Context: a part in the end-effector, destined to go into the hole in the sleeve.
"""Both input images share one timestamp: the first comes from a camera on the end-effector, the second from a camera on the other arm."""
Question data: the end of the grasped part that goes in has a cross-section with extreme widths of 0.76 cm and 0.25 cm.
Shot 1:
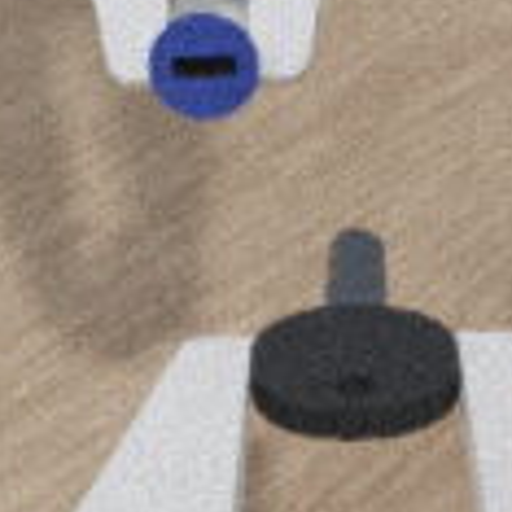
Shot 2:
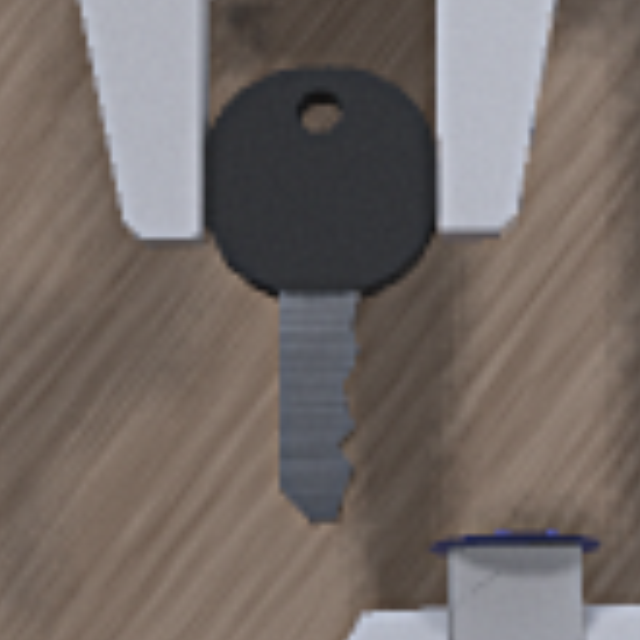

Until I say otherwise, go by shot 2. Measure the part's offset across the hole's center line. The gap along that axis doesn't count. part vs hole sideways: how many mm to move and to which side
16 mm, right

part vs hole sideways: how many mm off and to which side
16 mm, left

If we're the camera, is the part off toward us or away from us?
away from us

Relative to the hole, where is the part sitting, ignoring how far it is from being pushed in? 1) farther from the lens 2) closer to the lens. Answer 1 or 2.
1
